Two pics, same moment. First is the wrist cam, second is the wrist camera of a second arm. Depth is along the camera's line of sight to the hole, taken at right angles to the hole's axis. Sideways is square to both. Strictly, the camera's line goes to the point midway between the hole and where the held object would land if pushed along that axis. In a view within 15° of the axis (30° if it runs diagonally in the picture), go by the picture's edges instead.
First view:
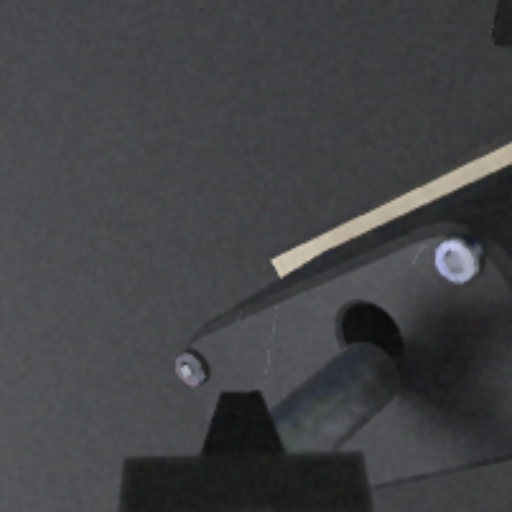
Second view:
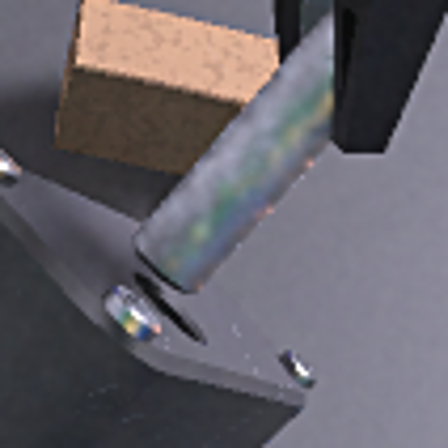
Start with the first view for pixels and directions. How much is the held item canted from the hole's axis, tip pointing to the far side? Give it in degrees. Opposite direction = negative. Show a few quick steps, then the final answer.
Tip at x=372, y=370
20 mm back along its center line: x=295, y=436
If it were straight, that would be at x=286, y=434
The difference has a component of 6.0 px to the near side
At about 4.91 px/mm, that's 6.0 / 4.91 = 1.2 mm
Its back end leans asin(1.2 / 20) = 3° that way, so its tip points to the far side
So: 3

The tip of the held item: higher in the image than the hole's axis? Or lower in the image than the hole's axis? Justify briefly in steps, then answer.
Tip at x=372, y=370, hole at x=368, y=337
Gap along the axis ≈ 2.1 mm
Pushed straight in, it lands at x=380, y=364
Its miss has a component of 28.6 px toward the bottom of the picture
Scale that way ≈ 7.01 px/mm
Offset = 28.6 / 7.01 = 4.1 mm
So: Lower

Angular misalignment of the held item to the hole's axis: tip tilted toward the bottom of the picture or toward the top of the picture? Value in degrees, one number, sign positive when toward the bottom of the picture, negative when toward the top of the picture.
-2
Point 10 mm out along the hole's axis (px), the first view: x=327, y=367
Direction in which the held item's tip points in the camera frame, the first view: [0.63, -0.41, 0.66]
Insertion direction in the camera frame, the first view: [0.68, -0.40, 0.61]
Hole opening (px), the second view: x=170, y=307
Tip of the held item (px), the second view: x=160, y=270
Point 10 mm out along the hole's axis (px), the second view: x=229, y=247
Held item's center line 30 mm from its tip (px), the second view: x=327, y=80
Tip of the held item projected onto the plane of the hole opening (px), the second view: x=148, y=282

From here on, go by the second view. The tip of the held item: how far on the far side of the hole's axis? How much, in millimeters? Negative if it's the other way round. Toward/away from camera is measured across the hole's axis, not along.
2.0

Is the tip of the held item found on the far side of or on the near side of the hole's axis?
Far side
